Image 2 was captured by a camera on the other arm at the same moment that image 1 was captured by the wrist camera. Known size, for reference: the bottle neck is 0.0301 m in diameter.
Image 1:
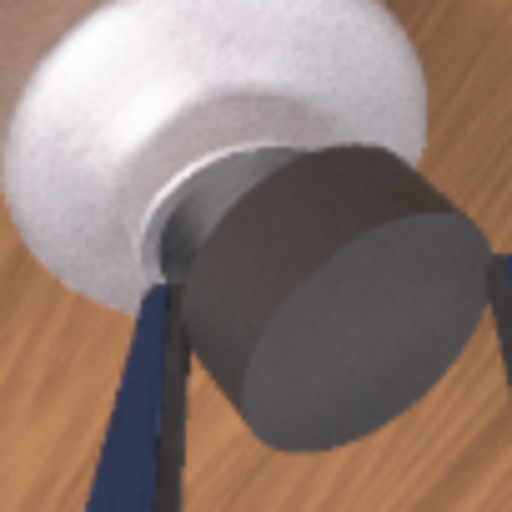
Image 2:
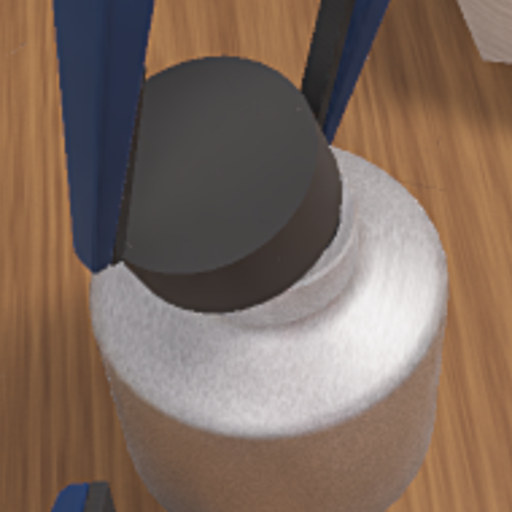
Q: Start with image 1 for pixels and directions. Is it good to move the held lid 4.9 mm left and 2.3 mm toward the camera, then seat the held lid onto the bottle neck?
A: Not yet. Swing the held lid's tail end 15.4° left and 6.0° toward the camera, pivoting on its leading end. Then make that move, and slide it straight on.
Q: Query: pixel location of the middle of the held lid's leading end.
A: (306, 265)
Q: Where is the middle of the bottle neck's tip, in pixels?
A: (254, 241)
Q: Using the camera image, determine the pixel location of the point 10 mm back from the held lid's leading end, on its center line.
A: (351, 314)
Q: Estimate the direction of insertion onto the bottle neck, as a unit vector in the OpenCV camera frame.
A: [-0.23, -0.49, 0.84]
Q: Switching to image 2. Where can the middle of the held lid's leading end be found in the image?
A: (230, 206)
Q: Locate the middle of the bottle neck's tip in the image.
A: (263, 212)
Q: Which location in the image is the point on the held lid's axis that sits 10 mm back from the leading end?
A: (209, 176)
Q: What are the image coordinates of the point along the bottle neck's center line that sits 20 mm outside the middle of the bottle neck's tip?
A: (256, 130)
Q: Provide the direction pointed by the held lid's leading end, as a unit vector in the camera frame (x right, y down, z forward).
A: [0.26, 0.46, 0.85]
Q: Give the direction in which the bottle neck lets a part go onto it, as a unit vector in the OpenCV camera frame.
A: [0.02, 0.61, 0.79]
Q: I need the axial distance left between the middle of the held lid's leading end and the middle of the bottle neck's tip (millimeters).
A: 5.1 mm
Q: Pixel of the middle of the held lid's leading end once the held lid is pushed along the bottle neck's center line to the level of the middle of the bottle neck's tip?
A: (232, 226)
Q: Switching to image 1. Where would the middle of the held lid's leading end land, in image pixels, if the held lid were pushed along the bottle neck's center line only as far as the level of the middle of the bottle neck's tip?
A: (295, 239)
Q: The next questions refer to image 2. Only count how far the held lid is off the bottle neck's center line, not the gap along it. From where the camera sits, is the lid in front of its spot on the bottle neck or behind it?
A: in front
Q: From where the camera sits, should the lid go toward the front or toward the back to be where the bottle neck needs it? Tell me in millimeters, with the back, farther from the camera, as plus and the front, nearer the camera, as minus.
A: +2.1 mm
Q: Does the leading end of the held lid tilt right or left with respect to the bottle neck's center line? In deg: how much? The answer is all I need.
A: Right, 14.6°
